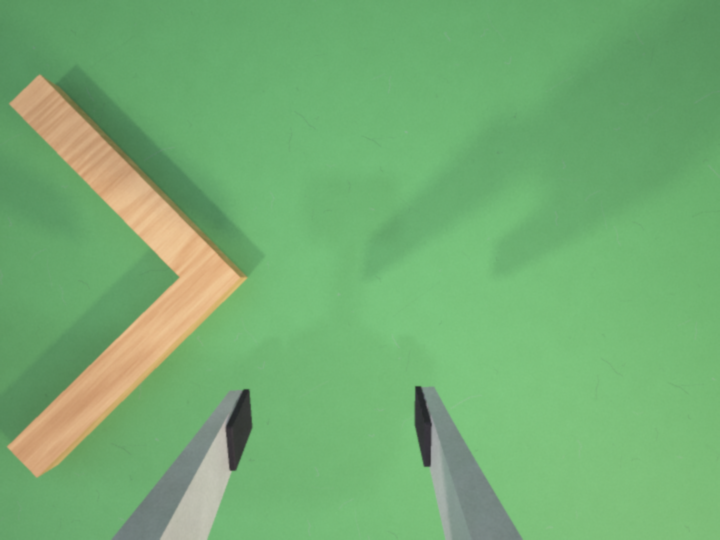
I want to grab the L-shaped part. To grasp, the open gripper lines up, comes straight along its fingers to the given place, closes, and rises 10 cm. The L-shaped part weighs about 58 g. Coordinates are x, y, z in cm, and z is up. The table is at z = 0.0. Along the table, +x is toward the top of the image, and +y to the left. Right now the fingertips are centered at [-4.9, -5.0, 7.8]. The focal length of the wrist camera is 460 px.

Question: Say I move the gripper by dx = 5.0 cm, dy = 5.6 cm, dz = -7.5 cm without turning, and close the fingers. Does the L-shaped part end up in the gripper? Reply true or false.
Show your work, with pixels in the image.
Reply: Open fingertips: [180, 278] and [294, 276]
Their height above the table: 0.3 cm
Way in: a finger hits the L-shaped part at [167, 300].
Answer: false

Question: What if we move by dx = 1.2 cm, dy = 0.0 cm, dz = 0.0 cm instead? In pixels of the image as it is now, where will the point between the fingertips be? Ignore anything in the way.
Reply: [333, 374]

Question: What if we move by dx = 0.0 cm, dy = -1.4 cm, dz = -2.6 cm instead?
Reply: [369, 390]

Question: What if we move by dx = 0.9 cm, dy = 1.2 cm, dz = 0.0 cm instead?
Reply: [300, 383]

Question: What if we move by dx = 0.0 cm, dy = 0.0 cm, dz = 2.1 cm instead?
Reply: [329, 424]
